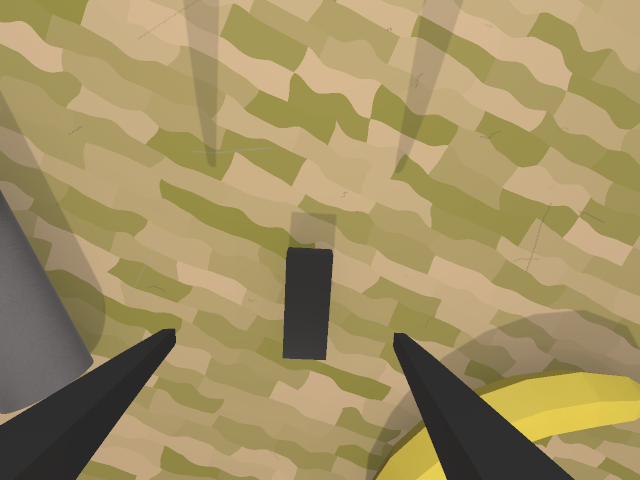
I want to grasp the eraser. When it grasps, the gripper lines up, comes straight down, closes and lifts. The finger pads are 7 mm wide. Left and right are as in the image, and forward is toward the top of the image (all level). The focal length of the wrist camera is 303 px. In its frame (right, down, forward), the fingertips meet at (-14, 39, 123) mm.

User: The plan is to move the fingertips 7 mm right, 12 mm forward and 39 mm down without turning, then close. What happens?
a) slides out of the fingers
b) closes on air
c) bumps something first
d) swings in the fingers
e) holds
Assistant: e
